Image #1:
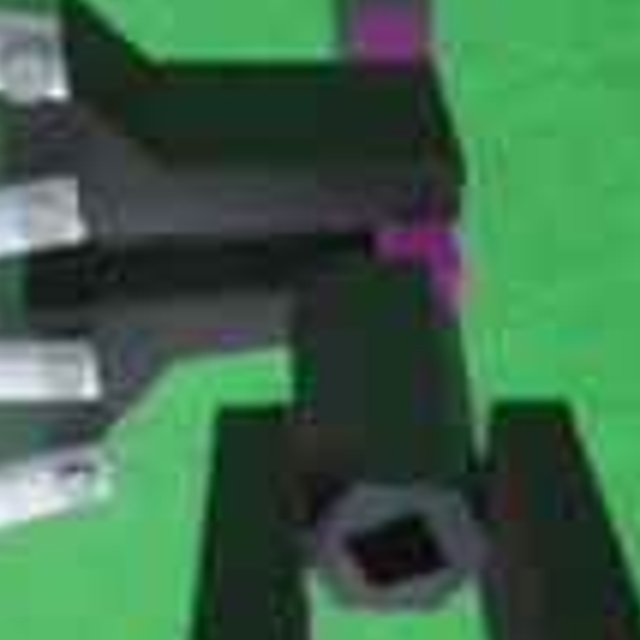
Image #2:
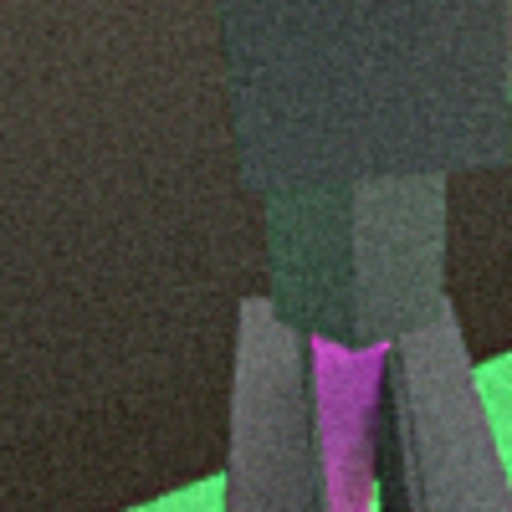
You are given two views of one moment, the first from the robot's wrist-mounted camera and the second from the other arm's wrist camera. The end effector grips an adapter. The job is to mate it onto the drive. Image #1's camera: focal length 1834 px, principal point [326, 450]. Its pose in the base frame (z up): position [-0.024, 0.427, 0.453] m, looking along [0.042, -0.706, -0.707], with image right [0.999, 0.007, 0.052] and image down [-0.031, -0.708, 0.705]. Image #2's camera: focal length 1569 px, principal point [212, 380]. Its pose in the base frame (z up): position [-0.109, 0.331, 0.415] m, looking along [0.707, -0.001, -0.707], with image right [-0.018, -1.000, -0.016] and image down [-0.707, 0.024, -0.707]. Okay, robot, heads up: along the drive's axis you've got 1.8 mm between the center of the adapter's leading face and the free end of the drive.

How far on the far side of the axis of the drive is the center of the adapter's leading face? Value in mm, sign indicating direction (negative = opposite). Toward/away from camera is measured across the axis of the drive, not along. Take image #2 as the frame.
-5

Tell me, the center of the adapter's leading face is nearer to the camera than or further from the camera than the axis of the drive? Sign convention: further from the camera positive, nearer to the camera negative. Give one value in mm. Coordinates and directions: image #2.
-5

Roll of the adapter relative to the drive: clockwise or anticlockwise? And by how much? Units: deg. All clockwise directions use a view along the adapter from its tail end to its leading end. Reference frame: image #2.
Anticlockwise, 24°
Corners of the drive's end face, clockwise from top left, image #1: [393, 271], [464, 268], [460, 322], [391, 324]

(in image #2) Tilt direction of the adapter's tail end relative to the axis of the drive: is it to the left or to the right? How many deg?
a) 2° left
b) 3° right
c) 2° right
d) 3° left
d
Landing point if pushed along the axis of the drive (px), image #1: [372, 300]
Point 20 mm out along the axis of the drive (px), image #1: [453, 452]
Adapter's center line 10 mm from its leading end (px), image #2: [356, 195]
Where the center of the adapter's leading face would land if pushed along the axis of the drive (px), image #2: [356, 306]
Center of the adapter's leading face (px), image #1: [373, 313]
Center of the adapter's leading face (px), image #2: [358, 289]
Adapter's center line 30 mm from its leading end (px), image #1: [395, 545]
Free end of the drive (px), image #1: [427, 296]
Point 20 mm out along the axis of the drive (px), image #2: [362, 68]

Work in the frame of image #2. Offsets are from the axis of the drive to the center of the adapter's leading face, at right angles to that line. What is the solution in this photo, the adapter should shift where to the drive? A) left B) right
A
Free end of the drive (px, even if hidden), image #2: [350, 267]
